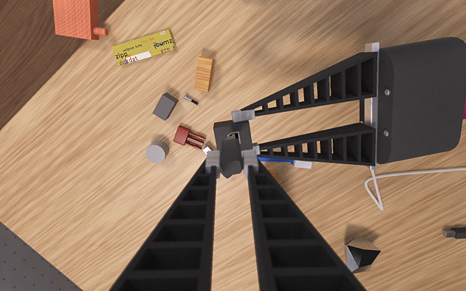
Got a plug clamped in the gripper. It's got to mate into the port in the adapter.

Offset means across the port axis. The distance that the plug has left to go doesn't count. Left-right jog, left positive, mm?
-2.5 mm
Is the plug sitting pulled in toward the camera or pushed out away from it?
Pulled in toward the camera, 1.9 mm.
